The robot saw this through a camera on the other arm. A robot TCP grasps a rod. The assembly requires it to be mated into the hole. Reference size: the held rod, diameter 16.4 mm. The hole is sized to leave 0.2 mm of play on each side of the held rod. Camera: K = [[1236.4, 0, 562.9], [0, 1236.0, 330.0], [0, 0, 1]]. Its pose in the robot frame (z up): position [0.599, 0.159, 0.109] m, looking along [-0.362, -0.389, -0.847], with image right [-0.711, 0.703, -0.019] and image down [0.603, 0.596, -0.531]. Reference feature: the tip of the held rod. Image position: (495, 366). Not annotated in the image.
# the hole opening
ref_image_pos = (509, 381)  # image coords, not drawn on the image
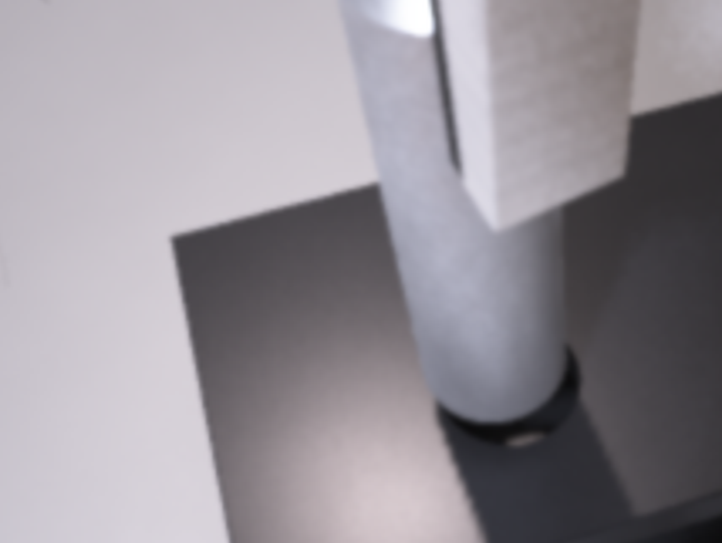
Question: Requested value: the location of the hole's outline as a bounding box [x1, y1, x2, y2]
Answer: [438, 320, 581, 445]

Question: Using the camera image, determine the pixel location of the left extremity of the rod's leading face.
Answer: (441, 373)

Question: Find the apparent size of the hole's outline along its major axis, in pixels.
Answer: 143 px

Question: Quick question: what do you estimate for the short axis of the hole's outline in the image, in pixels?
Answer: 123 px

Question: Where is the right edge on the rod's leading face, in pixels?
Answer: (548, 360)

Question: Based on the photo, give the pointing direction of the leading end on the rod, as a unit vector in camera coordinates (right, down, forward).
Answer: [0.02, 0.53, 0.85]

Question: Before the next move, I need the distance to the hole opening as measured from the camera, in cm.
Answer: 14.5 cm

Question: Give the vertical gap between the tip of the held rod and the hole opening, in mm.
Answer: 3.4 mm

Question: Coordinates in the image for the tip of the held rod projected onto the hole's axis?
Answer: (508, 366)

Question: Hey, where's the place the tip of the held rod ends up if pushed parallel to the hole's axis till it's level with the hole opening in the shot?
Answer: (497, 381)

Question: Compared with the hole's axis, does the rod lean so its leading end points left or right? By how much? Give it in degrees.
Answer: 0°

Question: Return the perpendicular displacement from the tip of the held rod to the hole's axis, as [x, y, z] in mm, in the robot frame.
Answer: [-1.1, 1.0, 0.0]

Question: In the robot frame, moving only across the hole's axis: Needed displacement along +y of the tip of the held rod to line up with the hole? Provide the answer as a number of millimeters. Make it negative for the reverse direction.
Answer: 1.0

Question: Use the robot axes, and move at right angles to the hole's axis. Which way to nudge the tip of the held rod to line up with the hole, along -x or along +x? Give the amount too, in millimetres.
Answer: -x, 1.1 mm

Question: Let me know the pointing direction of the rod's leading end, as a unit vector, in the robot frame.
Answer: [0.00, 0.00, -1.00]

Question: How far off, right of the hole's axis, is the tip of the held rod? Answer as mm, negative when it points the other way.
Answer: -1.5

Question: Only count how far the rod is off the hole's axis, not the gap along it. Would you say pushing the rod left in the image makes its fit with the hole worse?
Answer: Yes
